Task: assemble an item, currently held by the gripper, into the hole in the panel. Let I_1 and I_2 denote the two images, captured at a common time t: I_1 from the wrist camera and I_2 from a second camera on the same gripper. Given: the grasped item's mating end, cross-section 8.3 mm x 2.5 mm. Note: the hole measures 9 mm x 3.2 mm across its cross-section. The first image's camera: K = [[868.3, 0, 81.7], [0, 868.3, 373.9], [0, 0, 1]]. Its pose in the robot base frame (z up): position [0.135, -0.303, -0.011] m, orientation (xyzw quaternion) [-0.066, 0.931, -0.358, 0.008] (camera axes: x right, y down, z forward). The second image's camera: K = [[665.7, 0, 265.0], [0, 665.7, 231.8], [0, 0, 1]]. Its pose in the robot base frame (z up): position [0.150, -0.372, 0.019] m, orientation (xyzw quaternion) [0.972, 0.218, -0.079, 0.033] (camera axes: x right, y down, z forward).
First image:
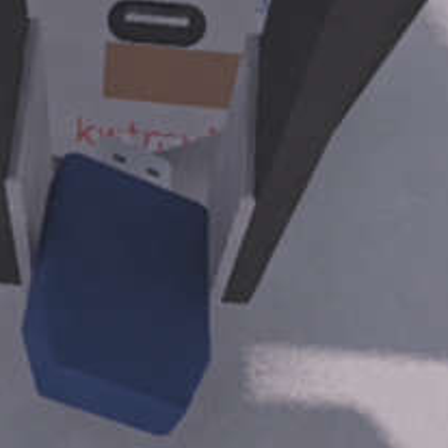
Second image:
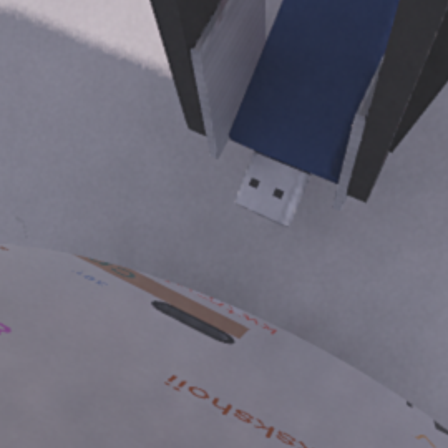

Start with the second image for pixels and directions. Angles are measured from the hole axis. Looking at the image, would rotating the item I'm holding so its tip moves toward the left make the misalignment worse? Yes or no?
No
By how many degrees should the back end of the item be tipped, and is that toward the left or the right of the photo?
2°, toward the right.
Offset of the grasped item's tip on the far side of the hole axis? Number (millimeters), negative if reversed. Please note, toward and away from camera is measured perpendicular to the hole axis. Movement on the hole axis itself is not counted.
7.2
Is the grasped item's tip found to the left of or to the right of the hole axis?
Right
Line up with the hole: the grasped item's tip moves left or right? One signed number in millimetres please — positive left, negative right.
2.0
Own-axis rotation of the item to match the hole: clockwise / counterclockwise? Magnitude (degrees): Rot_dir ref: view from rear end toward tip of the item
Counterclockwise, 21°
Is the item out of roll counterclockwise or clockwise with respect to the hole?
Clockwise
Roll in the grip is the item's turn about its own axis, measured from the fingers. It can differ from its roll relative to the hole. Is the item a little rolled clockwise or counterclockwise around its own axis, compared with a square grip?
Clockwise
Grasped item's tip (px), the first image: (132, 156)
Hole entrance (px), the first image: (156, 23)
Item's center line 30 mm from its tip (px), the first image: (113, 375)
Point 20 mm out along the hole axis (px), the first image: (140, 126)
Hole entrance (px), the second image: (193, 322)
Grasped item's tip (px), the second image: (260, 215)
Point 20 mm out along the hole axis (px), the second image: (267, 160)
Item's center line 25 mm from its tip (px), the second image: (341, 20)
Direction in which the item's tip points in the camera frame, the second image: [-0.38, 0.92, 0.09]
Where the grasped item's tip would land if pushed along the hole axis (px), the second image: (214, 315)
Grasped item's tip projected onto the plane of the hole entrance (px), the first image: (143, 87)
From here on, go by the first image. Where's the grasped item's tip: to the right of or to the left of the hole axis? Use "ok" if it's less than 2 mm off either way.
ok
